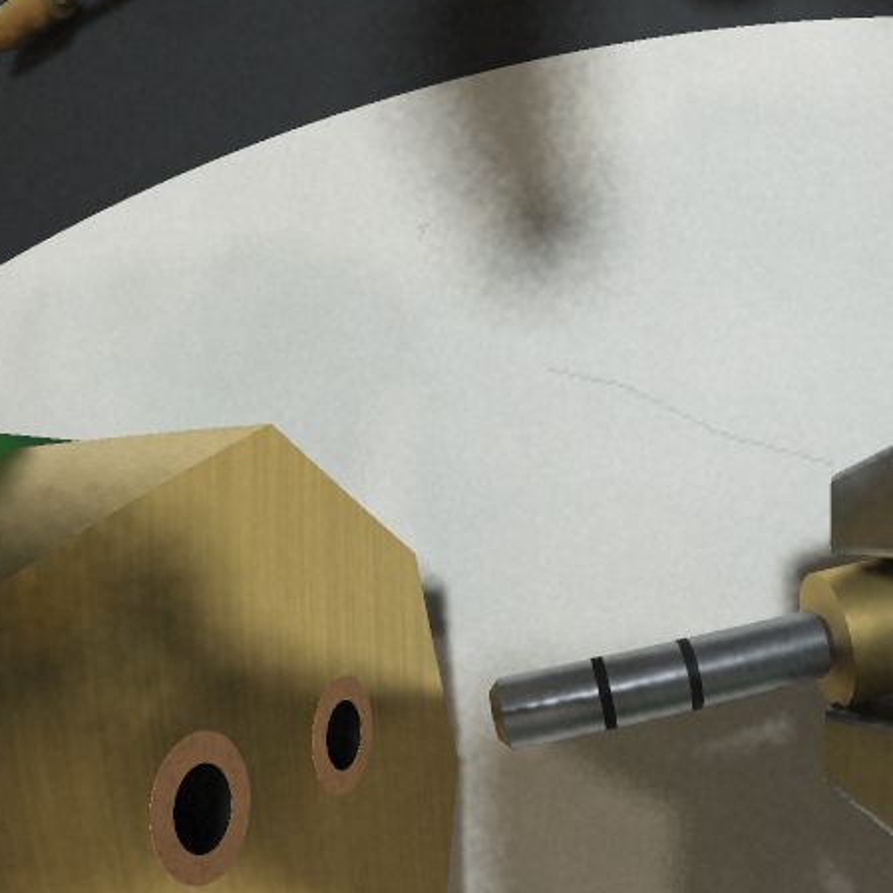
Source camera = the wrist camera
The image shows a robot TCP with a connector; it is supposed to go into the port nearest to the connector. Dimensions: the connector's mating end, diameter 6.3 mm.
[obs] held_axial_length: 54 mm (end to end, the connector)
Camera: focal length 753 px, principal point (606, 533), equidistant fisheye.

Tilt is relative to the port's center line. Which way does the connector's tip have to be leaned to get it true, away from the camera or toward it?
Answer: Away

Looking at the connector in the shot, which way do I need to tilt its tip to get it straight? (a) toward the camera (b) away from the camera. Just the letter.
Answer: b

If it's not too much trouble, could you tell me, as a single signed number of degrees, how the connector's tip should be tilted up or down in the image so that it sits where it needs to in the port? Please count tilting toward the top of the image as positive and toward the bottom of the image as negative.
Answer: +15°

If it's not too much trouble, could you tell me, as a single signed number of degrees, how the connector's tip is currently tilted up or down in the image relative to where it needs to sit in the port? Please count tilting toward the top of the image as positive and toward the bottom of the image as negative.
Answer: -15°

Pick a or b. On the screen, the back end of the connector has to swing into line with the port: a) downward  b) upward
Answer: a

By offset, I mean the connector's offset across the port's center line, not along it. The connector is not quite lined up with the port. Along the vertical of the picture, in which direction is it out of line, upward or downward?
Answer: Upward
